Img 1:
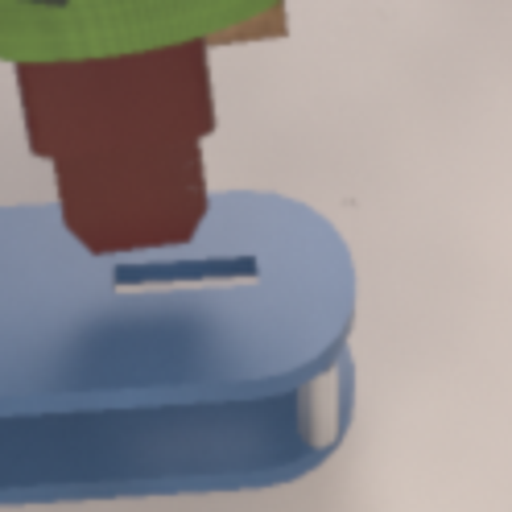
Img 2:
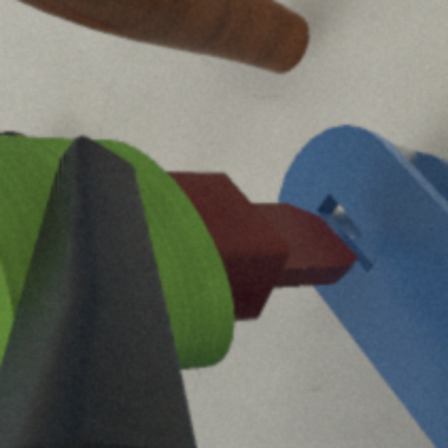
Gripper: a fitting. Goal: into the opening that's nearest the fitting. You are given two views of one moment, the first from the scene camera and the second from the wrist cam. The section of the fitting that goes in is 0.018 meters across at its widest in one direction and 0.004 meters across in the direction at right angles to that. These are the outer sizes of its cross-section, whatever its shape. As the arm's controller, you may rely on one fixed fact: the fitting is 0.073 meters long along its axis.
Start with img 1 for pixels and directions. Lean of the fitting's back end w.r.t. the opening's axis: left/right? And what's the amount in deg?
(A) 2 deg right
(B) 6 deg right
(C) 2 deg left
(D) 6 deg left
C
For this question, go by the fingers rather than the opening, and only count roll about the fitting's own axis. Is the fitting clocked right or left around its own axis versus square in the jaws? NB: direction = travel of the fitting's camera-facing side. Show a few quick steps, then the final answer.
Across its leading end, its midline runs from (92, 248) to (188, 235)
Square in the fingers, that would run from (93, 243) to (188, 241)
So it's rolled about 9° right
So: right
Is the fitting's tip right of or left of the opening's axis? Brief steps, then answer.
Leading end at (140, 242), opening at (185, 274)
Gap along the axis ≈ 8.0 mm
Pushed straight in, it lands at (144, 279)
Its miss has a component of 41.3 px left
Scale that way ≈ 7.83 px/mm
Offset = 41.3 / 7.83 = 5.3 mm
So: left
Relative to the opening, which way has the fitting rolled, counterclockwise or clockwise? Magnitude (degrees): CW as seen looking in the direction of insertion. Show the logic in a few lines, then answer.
Across its leading end, its midline runs from (92, 248) to (188, 235)
Matched to the opening, that would run from (92, 246) to (188, 237)
So it's rolled about 2° counterclockwise
So: 2 deg counterclockwise
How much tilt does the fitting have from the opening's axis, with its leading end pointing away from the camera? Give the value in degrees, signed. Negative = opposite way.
-13
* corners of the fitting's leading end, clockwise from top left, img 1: (92, 241), (187, 228), (189, 243), (93, 255)
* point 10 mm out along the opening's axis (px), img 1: (181, 228)
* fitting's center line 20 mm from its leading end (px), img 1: (121, 117)
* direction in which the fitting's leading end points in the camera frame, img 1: [0.10, 0.56, 0.82]
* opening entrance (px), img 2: (347, 232)
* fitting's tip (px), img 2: (335, 242)
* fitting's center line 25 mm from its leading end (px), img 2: (223, 245)
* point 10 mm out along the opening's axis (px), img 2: (312, 222)
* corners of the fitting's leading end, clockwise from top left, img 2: (319, 215), (358, 257), (351, 269), (313, 227)
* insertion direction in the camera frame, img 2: [0.69, 0.16, 0.70]
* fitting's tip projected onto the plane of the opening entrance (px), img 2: (363, 249)
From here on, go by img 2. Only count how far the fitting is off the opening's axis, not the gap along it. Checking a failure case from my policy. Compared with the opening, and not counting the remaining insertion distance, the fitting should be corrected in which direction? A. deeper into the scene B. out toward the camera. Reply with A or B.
A
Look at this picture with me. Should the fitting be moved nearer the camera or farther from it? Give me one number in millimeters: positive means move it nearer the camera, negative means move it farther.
-4.7 mm
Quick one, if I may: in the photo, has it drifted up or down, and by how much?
Down, 2.3 mm
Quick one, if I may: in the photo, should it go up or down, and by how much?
Up, 2.3 mm
